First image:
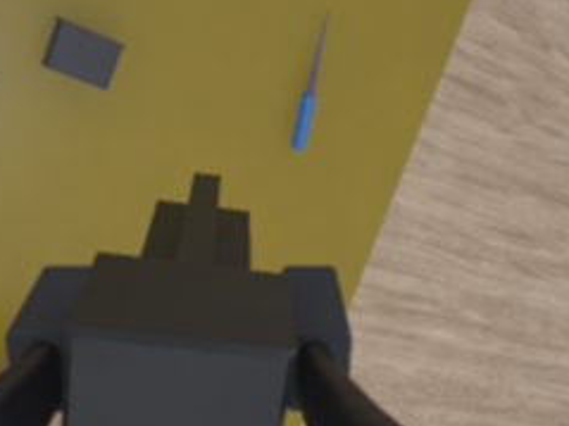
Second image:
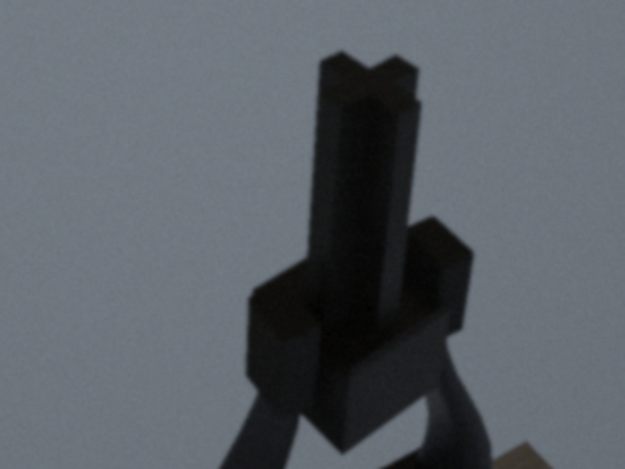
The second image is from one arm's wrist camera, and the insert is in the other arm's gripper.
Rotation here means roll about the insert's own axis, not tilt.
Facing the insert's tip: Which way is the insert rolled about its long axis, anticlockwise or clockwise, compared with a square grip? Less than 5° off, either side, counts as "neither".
Anticlockwise

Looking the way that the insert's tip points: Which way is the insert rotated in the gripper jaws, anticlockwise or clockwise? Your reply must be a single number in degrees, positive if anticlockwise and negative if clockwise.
-7.6

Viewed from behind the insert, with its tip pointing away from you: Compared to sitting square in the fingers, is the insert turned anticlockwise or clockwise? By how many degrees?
Clockwise, 7.6°

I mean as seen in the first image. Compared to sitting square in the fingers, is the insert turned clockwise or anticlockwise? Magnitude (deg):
Clockwise, 7.6°

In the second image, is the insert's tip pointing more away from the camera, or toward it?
Toward
